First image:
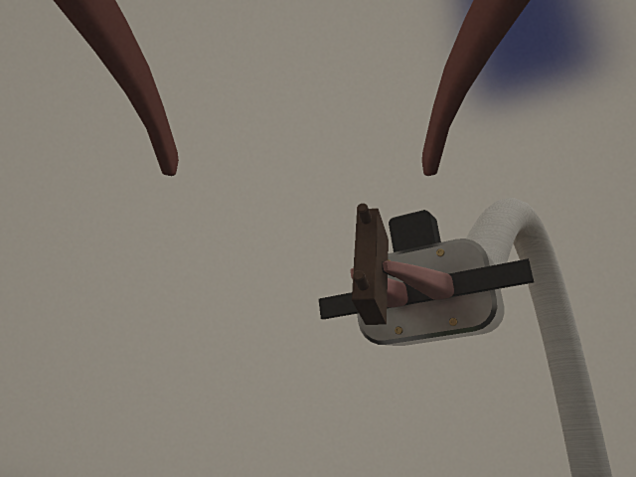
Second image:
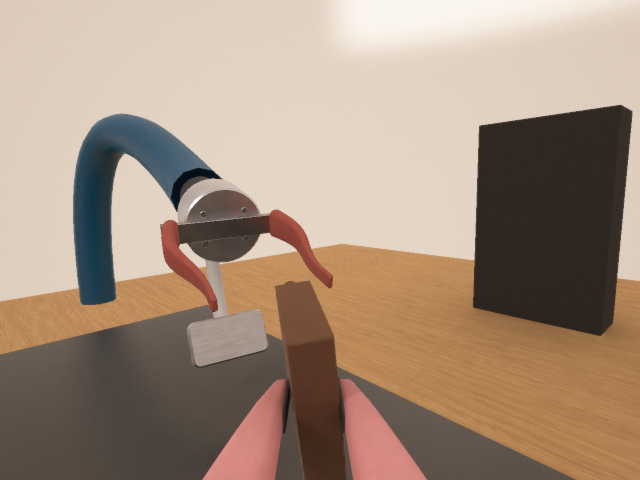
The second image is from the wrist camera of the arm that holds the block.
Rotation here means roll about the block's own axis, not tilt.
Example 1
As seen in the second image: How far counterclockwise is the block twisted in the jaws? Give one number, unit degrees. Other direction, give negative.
5
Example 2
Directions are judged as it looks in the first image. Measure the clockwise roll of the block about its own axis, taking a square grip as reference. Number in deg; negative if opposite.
5
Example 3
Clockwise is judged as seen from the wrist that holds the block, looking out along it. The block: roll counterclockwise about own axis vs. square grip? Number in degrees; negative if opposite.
5
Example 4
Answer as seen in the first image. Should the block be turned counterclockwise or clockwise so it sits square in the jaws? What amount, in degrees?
5° counterclockwise
